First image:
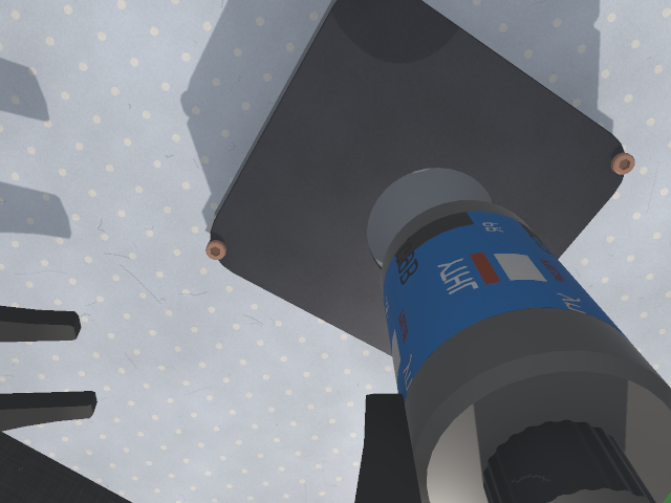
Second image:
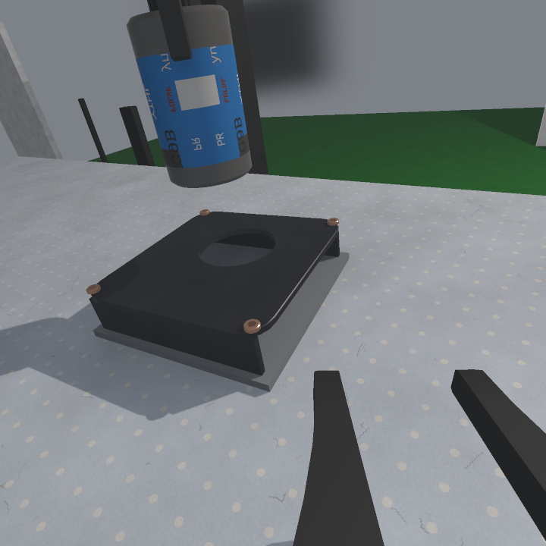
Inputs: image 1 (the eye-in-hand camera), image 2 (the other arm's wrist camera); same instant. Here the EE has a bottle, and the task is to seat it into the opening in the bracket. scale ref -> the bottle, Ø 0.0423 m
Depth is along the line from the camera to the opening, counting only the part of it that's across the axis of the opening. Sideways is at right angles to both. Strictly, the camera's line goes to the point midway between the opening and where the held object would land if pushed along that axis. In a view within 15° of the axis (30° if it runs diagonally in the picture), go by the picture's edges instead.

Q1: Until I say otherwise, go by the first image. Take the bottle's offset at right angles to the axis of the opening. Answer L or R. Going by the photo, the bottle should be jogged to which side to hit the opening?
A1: L

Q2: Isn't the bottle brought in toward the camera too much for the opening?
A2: Yes

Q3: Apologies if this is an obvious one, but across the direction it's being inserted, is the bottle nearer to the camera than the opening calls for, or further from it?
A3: nearer
